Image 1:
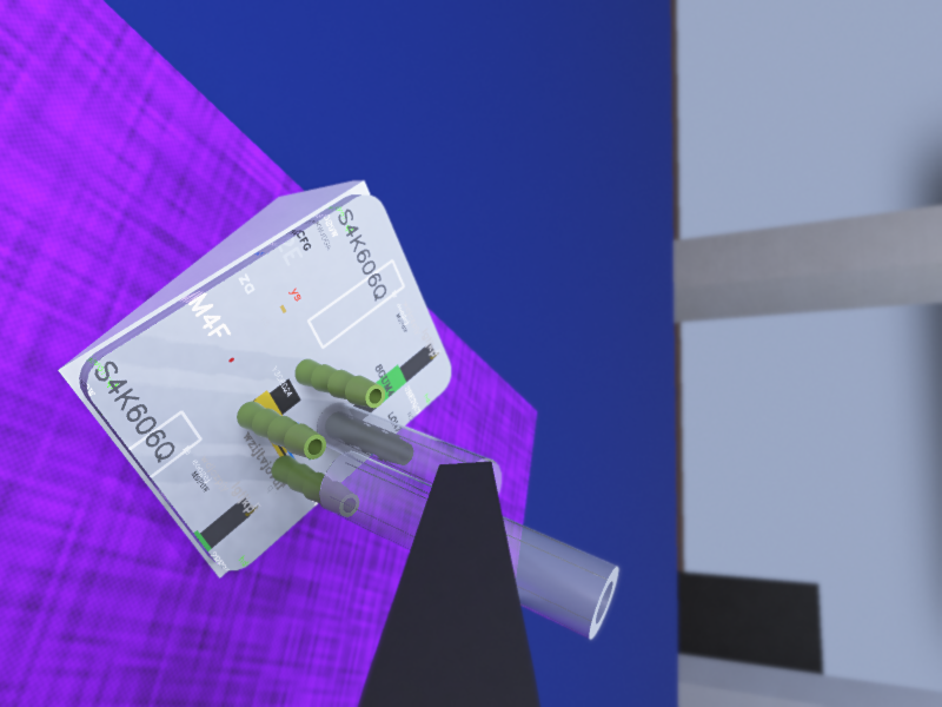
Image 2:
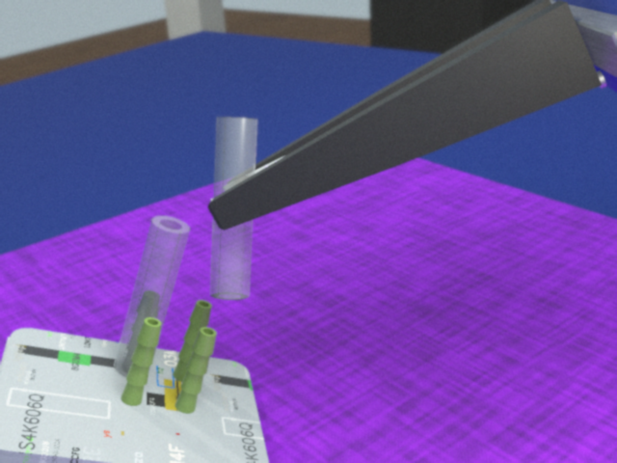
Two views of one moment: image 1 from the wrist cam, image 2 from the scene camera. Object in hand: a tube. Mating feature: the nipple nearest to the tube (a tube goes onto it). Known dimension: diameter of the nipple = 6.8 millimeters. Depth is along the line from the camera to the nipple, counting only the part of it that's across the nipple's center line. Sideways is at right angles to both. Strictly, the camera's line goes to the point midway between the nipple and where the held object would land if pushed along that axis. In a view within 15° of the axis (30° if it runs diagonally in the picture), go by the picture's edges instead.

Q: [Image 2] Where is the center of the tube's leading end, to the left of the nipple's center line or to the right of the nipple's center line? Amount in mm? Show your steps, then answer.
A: Leading end at [229, 296], nipple at [208, 331]
Gap along the axis ≈ 13.0 mm
Pushed straight on, it lands at [218, 331]
Its miss has a component of 9.7 px to the right
Scale that way ≈ 3.18 px/mm
Offset = 9.7 / 3.18 = 3.1 mm
Answer: 3.1 mm right
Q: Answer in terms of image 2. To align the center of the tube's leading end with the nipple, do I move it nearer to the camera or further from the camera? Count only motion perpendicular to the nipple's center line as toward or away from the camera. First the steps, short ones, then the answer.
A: Image 2: leading end at [229, 296], nipple at [208, 331]
Image 1: leading end at [339, 480], nipple at [315, 447]
Let g be the gap along the axis, d the offset away from image 2's camera, and s the offset to the right in image 2
s ≈ 3.1 mm
In image 2 it looks 12.3 mm out along the axis: 0.87 g + 0.49 d = 12.3
In image 1 it looks 3.6 mm across the axis (down is positive): 0.66 d + 0.75 s = 3.6
Solving: g = 13.0 mm, d = 1.9 mm
Answer: Nearer
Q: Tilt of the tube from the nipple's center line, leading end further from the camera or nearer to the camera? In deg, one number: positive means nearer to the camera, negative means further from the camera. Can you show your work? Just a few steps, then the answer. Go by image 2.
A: If it were straight, the tube would be seen about 64° from end-on
It's seen about 79° from end-on
Its rear end leans 79 - 64 = 15° further from the camera, so its leading end points nearer to the camera
Answer: +15
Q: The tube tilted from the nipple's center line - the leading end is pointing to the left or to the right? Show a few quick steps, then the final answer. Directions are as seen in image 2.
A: Leading end at [229, 296]
50 mm back along its center line: [236, 134]
If it were straight, that would be at [276, 147]
The difference has a component of 42.6 px to the left
At about 3.39 px/mm, that's 42.6 / 3.39 = 12.6 mm
Its rear end leans asin(12.6 / 50) = 15° that way, so its leading end points to the right
Answer: Right
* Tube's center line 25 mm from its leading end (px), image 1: [448, 530]
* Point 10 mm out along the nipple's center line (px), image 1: [341, 459]
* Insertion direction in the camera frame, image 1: [-0.69, -0.16, 0.71]
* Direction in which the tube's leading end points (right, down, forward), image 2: [-0.05, 0.99, 0.11]
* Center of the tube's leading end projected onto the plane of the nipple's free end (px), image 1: [305, 461]
